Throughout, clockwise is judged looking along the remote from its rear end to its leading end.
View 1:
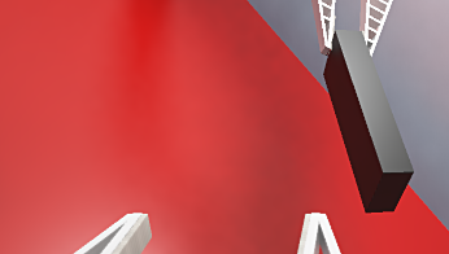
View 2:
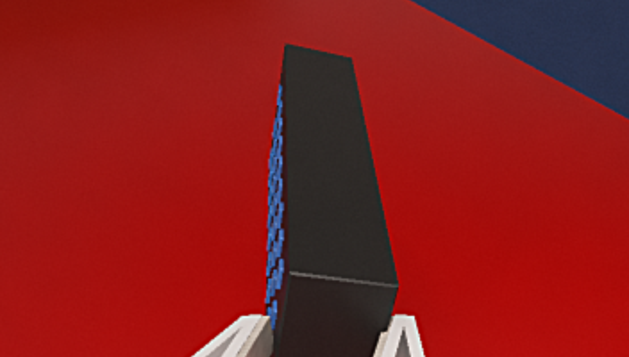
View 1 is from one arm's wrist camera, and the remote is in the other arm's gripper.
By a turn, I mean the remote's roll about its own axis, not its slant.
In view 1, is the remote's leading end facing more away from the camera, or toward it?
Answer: toward
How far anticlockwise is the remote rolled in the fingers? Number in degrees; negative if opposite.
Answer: -17
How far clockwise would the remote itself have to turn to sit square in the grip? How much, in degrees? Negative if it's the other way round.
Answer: -17
